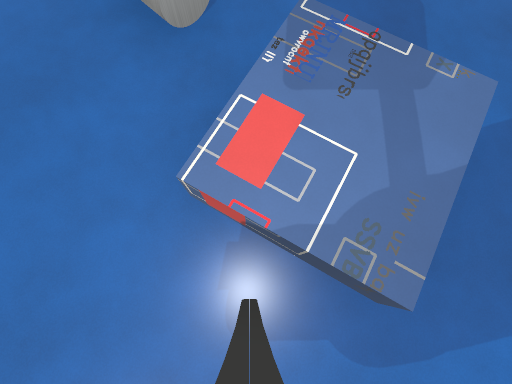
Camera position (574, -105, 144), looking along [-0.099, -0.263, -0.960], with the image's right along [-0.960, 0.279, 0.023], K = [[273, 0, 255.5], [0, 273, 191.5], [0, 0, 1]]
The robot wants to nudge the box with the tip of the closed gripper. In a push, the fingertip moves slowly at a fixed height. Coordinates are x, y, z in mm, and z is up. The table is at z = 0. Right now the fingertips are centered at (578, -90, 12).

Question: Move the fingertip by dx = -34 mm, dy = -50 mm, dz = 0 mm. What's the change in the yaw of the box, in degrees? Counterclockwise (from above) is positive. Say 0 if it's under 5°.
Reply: -8

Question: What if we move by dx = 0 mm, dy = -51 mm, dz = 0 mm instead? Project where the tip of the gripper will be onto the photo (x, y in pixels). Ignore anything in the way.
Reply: (221, 200)

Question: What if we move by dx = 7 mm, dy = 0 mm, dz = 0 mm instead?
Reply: (234, 312)
